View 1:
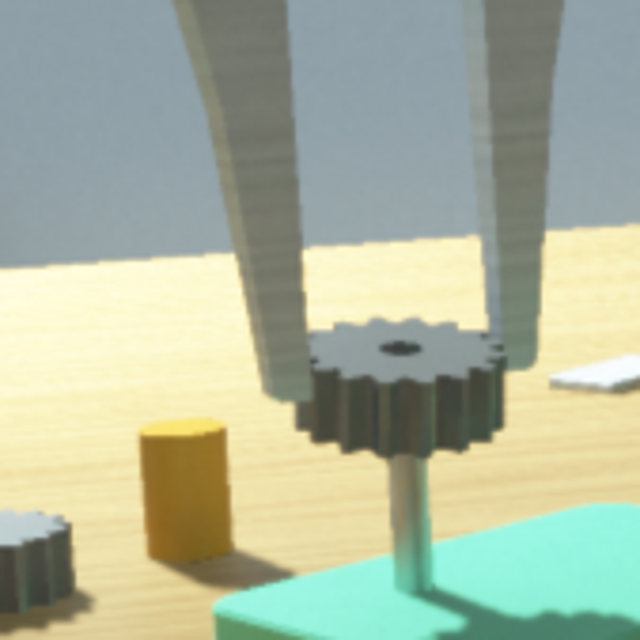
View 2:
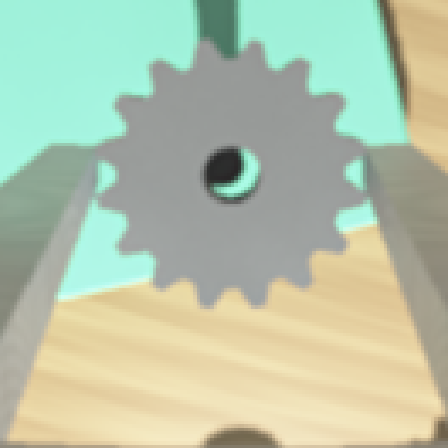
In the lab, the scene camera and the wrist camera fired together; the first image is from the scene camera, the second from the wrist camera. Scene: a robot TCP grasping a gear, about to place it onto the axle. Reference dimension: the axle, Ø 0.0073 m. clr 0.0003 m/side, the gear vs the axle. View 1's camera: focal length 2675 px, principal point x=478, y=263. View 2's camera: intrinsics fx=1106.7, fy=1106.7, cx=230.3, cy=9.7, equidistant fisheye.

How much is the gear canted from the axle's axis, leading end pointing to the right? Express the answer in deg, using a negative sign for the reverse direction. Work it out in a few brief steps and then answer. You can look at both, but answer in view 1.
Leading end at x=399, y=422
10 mm back along its center line: x=399, y=369
If it were straight, that would be at x=395, y=367
The difference has a component of 4.0 px to the right
At about 5.63 px/mm, that's 4.0 / 5.63 = 0.7 mm
Its tail end leans asin(0.7 / 10) = 4° that way, so its leading end points to the left
=> -4
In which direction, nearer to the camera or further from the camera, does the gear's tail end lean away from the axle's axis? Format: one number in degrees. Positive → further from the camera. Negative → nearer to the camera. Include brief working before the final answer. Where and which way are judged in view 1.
If it were straight, the gear would be seen about 79° from end-on
It's seen about 70° from end-on
Its tail end leans 79 - 70 = 9° nearer to the camera, so its leading end points further from the camera
=> -9
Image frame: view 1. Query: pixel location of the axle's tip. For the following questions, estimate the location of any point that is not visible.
x=406, y=439
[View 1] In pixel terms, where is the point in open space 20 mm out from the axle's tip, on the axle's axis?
x=399, y=329
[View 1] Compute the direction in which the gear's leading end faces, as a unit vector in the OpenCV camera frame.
[-0.02, 0.96, 0.28]
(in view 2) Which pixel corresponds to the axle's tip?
x=222, y=165
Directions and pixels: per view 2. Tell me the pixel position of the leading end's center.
x=230, y=168
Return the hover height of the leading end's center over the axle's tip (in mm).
3.5 mm
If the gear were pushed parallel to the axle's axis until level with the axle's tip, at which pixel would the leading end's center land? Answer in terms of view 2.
x=231, y=162
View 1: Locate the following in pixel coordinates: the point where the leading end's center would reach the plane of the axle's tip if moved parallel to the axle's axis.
x=400, y=441
